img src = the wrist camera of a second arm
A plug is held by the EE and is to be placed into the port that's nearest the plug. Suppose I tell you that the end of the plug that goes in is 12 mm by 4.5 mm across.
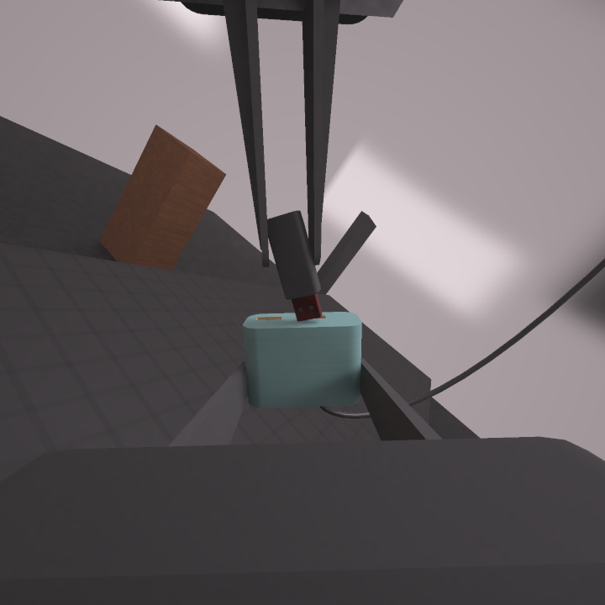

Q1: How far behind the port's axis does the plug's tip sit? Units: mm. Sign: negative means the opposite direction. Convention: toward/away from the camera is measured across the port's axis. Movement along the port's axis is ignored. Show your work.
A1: Tip at (310, 318), port at (313, 317)
Gap along the axis ≈ 1.6 mm
Pushed straight in, it lands at (310, 321)
Its miss has a component of 4.1 px toward the viewer
Scale that way ≈ 0.56 px/mm
Offset = 4.1 / 0.56 = 7.3 mm
Answer: -7.3
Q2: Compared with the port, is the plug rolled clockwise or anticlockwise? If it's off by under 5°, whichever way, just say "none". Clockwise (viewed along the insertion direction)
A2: clockwise
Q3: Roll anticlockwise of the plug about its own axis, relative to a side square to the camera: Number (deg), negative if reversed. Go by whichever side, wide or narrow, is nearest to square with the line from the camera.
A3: -18
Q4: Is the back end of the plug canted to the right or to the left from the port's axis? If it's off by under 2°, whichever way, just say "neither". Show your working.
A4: Tip at (310, 318)
30 mm back along its center line: (293, 258)
If it were straight, that would be at (308, 255)
The difference has a component of 15.1 px to the left
At about 2.16 px/mm, that's 15.1 / 2.16 = 7.0 mm
Its back end leans asin(7.0 / 30) = 13° that way, so its tip points to the right
Answer: left
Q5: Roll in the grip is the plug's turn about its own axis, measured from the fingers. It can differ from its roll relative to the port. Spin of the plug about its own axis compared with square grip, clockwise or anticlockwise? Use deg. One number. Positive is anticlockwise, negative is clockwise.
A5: -23
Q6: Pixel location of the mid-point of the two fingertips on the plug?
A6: (290, 265)
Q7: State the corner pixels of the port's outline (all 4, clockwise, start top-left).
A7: (300, 316), (325, 315), (326, 318), (300, 318)
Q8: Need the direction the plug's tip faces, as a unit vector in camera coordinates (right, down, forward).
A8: [0.26, 0.94, 0.22]
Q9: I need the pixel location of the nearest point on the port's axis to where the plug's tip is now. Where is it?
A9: (313, 314)
